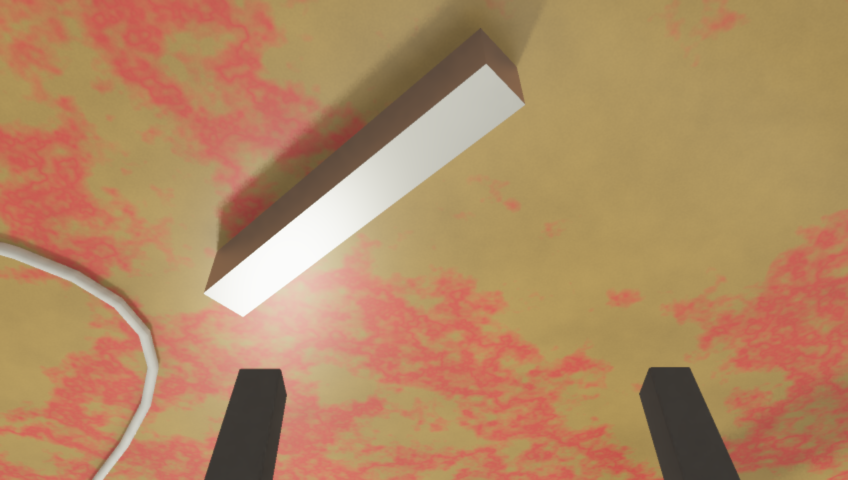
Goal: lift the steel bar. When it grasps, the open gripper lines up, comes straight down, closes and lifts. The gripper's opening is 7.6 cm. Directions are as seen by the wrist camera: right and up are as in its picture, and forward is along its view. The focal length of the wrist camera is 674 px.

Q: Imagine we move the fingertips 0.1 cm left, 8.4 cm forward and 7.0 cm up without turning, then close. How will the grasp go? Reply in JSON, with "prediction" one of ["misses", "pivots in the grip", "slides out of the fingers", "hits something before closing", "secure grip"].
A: {"prediction": "pivots in the grip"}

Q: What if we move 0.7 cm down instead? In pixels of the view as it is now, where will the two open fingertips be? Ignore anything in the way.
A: [284, 415] and [643, 414]

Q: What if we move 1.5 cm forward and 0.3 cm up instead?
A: [297, 356] and [622, 355]
